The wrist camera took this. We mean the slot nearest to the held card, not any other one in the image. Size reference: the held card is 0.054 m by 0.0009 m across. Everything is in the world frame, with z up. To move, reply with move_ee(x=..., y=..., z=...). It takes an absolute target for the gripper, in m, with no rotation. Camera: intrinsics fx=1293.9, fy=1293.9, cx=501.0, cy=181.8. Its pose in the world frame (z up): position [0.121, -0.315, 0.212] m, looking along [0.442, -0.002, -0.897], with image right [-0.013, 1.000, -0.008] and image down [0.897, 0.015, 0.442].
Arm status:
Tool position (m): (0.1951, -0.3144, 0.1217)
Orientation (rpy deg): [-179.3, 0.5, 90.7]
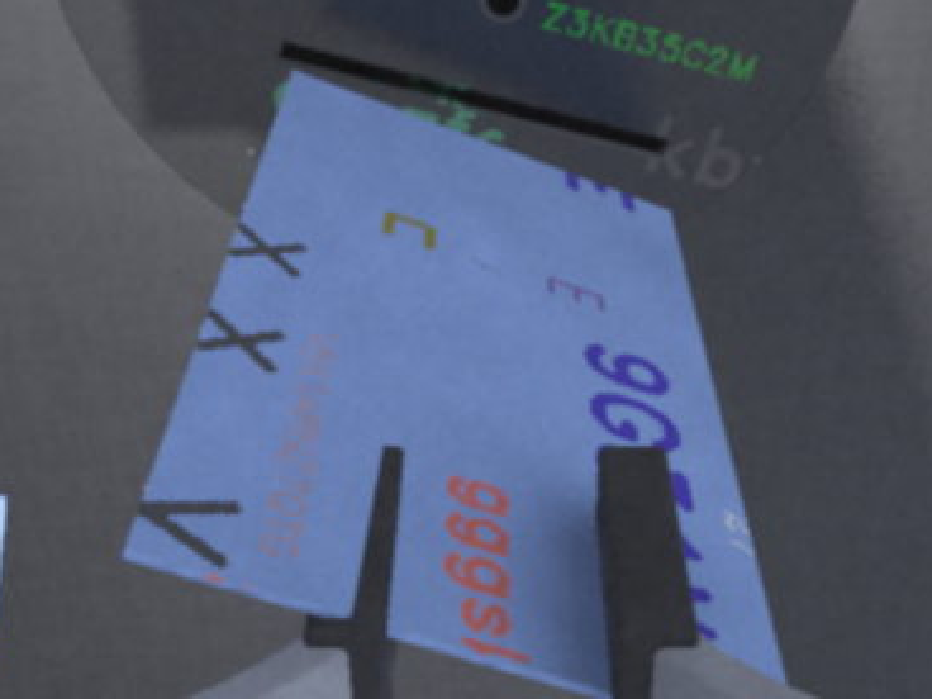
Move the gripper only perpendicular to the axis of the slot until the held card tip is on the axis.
move_ee(x=0.1937, y=-0.3163, z=0.1217)
